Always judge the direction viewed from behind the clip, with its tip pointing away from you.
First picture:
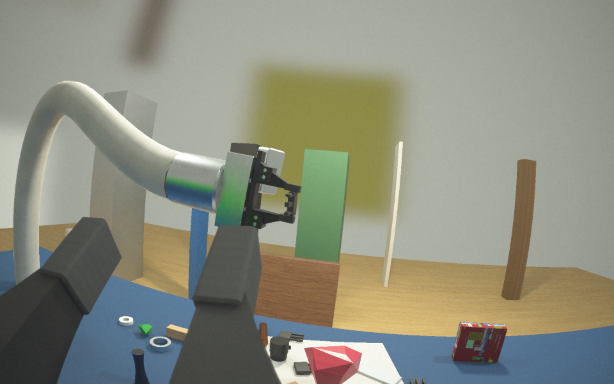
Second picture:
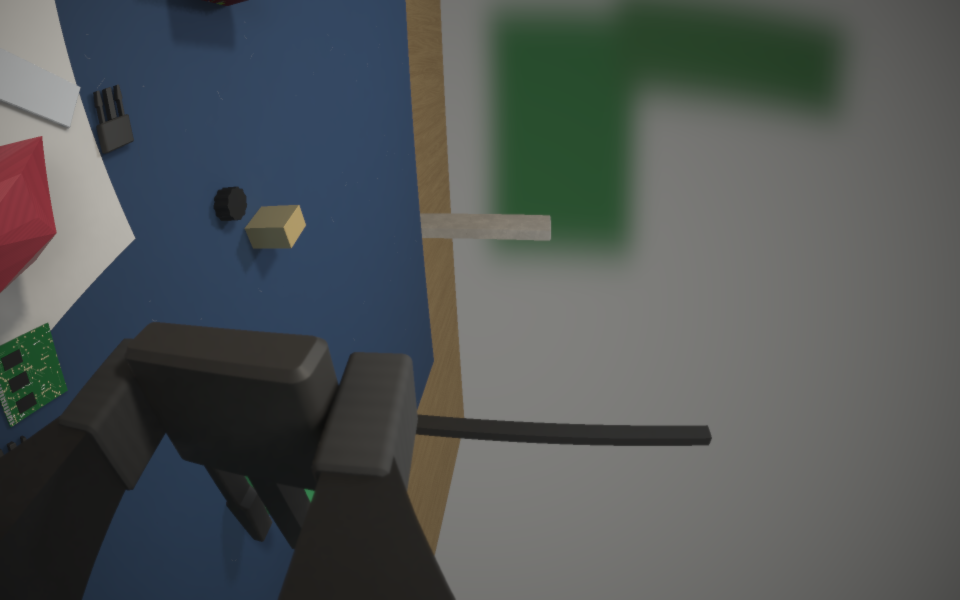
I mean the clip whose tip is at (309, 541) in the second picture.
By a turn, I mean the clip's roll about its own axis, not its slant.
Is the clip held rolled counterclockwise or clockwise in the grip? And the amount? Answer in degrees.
7° clockwise

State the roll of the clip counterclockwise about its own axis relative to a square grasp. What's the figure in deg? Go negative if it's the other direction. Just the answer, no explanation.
-7
